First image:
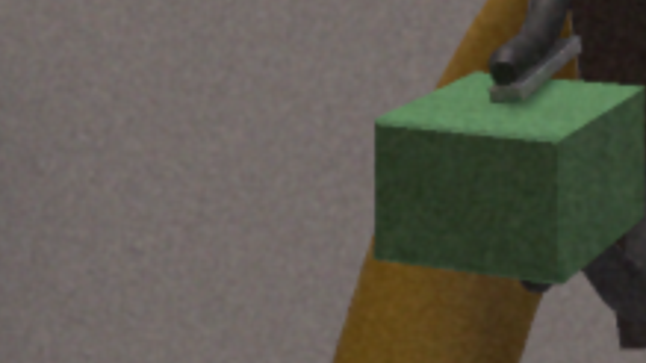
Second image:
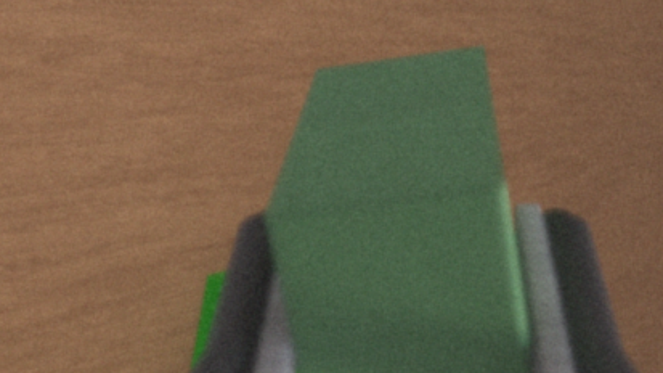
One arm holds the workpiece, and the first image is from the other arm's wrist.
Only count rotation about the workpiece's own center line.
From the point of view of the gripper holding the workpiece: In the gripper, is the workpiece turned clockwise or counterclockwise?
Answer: Counterclockwise
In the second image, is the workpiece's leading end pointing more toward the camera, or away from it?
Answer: Away
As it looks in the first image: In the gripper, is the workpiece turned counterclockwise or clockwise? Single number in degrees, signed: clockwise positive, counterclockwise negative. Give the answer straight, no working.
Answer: 9
